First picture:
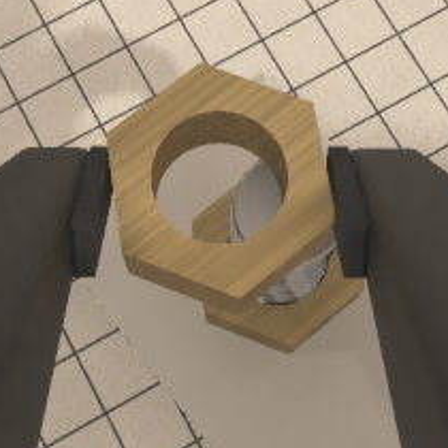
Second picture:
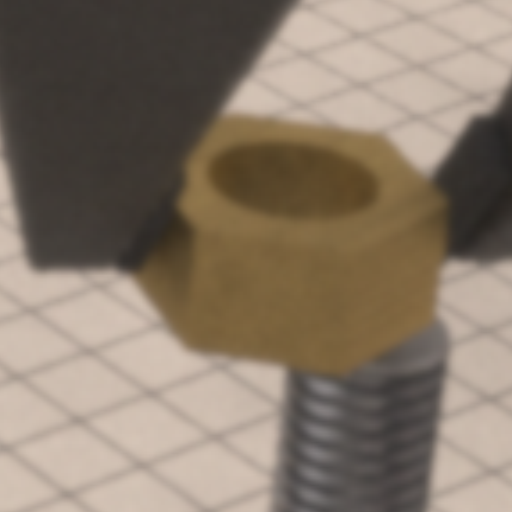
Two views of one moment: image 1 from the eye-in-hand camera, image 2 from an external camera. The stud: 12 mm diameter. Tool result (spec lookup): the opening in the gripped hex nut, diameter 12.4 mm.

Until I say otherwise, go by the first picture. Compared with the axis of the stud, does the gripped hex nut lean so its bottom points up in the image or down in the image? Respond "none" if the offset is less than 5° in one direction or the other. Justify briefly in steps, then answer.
Bottom at [218, 203]
10 mm back along its center line: [219, 176]
If it were straight, that would be at [218, 179]
The difference has a component of 2.5 px up in the image
At about 10.82 px/mm, that's 2.5 / 10.82 = 0.2 mm
Its top leans asin(0.2 / 10) = 1° that way, so its bottom points down in the image
So: none
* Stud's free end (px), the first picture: [289, 208]
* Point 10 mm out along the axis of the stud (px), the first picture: [296, 185]
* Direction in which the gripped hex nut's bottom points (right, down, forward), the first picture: [0.02, 0.34, 0.94]
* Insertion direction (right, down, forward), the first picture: [0.02, 0.32, 0.95]
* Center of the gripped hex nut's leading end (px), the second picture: [279, 302]
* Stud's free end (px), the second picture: [371, 324]
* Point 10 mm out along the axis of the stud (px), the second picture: [386, 207]
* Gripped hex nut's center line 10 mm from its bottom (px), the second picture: [292, 182]
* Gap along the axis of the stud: 2.1 mm
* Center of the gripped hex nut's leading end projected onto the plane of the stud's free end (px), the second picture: [276, 326]
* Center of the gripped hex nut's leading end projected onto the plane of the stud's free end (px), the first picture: [218, 208]
